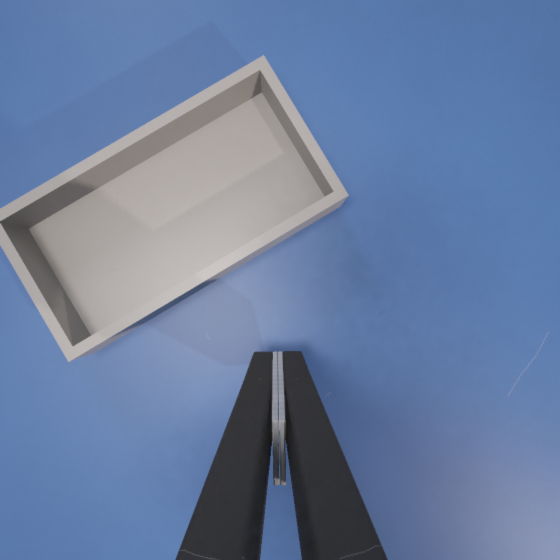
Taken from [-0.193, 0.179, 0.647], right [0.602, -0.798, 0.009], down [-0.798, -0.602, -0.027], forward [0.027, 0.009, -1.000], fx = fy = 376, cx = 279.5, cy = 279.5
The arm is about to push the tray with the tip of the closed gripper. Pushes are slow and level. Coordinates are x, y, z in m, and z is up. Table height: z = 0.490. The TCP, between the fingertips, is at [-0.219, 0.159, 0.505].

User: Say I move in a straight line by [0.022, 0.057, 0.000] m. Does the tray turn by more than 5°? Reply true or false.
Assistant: false

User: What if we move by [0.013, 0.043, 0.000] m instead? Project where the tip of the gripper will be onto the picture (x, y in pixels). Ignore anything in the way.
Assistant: [207, 278]
